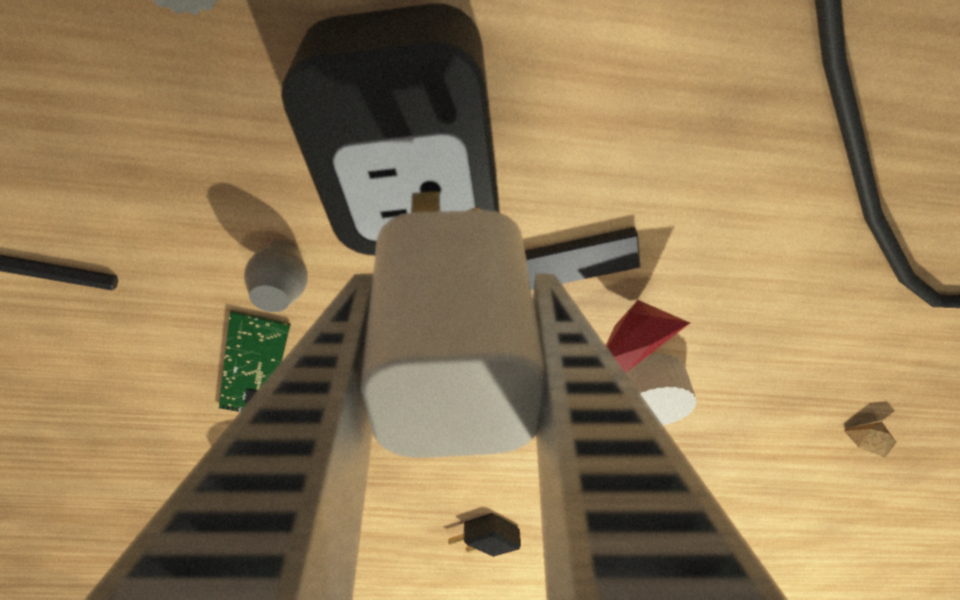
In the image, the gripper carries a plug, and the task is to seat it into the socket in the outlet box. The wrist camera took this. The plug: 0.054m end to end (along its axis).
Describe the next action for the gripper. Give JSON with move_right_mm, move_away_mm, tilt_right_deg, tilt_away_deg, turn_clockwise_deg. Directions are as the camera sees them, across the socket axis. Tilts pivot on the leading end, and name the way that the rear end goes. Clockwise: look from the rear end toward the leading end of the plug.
{"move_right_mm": -10.6, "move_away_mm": 4.9, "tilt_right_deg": -2, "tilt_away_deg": 0, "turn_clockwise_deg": -7}
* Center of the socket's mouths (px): [408, 192]
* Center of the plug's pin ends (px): [449, 215]
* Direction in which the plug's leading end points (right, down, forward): [-0.06, -0.73, 0.69]
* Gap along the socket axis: 14.6 mm
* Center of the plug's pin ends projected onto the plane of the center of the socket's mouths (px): [450, 179]
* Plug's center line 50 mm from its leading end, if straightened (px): [446, 394]
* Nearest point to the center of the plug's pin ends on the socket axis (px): [404, 228]
